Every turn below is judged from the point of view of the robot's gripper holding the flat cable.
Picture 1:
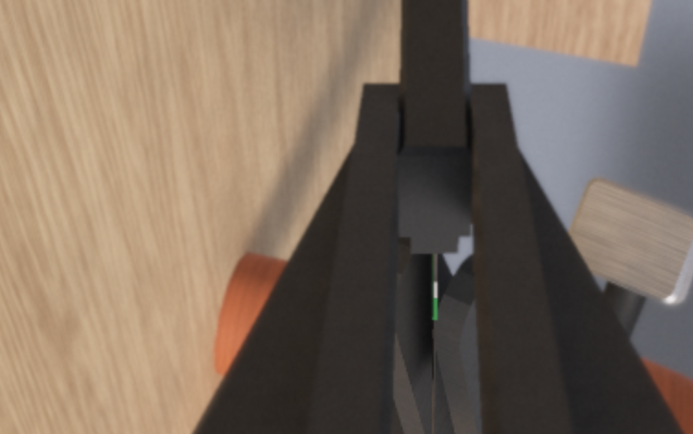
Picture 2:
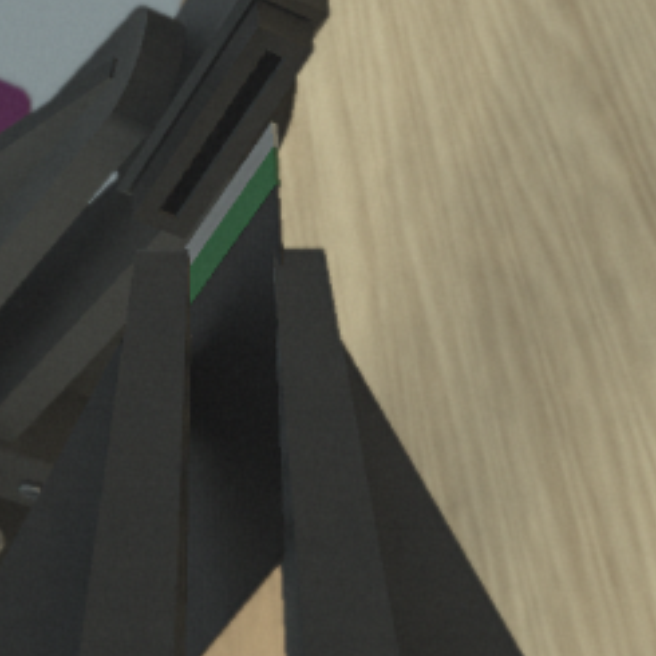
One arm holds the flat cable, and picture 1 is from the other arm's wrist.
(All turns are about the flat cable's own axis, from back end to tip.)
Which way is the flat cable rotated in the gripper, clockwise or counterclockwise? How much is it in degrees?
28.5 degrees clockwise
